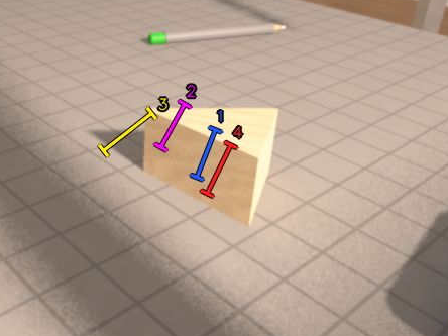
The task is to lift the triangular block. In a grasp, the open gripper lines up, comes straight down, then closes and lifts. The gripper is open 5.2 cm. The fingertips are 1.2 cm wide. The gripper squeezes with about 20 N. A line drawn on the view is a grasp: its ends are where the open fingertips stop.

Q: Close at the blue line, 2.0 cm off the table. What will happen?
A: It's held firmly, and lifts cleanly.
